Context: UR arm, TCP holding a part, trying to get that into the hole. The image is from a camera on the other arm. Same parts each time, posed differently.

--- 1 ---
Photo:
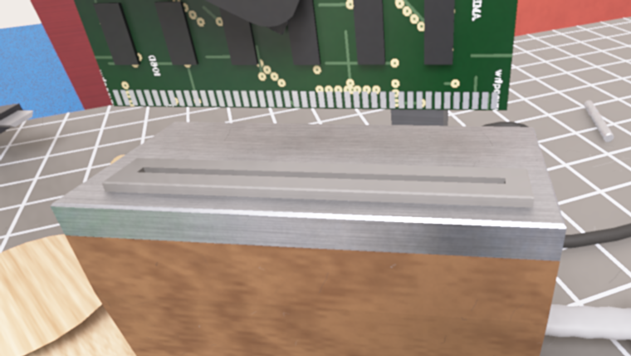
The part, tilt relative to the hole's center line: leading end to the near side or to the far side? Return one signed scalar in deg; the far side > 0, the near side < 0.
0.0

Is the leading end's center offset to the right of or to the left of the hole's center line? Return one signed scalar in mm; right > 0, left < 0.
-0.7

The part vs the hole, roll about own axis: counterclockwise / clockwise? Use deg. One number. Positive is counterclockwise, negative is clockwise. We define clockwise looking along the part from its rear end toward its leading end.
0.0

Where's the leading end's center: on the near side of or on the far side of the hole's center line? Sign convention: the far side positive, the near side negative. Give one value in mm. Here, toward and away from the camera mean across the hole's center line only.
0.0

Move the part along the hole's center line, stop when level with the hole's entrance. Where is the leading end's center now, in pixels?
(310, 175)

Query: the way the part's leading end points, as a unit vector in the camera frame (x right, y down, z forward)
[0.03, 0.84, 0.54]

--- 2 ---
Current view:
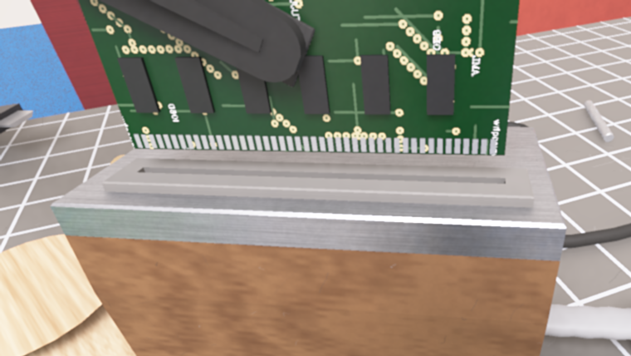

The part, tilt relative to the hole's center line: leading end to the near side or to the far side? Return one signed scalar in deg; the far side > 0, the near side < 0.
0.0

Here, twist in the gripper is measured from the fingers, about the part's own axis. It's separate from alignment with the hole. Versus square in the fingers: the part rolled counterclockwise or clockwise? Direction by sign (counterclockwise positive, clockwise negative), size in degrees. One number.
0.0

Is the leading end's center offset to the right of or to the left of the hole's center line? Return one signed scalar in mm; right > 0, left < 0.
0.2

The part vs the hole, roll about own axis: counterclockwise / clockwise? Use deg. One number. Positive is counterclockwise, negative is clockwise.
0.0

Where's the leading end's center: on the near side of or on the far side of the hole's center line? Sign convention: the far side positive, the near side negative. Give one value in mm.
0.6

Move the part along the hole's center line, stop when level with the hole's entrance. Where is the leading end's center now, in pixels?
(313, 173)

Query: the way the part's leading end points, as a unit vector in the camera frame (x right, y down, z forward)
[0.04, 0.84, 0.54]

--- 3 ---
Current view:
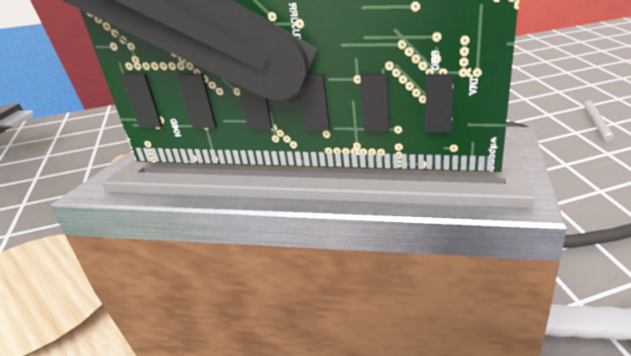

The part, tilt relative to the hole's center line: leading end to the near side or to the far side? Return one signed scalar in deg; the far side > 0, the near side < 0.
-0.1

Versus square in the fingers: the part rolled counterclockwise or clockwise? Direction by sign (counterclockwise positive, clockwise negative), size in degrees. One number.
-7.2

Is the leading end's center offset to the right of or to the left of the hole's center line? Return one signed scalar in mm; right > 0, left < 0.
-0.3

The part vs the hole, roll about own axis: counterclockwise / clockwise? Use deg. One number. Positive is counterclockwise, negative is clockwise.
0.0

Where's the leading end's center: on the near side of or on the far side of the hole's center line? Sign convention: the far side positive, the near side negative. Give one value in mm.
0.3

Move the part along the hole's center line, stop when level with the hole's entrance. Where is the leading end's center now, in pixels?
(311, 174)

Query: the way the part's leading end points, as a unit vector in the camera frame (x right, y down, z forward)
[0.03, 0.84, 0.54]

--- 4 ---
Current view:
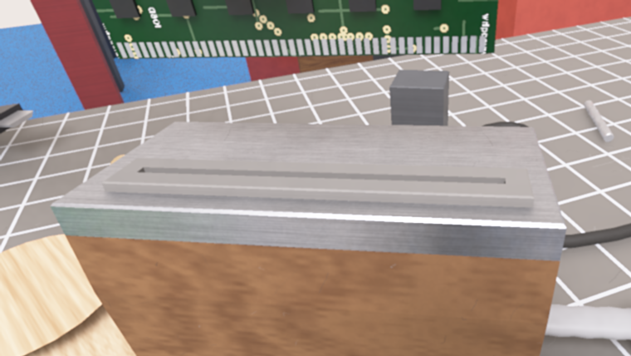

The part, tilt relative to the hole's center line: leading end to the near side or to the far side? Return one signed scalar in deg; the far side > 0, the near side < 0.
6.9

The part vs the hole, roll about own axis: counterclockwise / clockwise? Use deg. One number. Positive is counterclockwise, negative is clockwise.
0.0

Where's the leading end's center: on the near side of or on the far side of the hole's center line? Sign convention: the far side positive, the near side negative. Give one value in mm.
11.2

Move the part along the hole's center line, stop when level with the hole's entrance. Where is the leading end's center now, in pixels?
(311, 156)

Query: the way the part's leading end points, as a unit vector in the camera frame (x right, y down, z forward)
[0.06, 0.76, 0.64]
